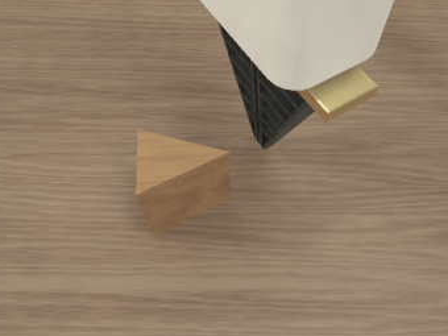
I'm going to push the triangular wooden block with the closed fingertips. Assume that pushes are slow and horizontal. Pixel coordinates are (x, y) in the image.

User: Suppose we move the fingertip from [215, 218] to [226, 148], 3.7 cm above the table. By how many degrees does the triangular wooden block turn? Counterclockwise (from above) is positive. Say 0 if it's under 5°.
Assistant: 26
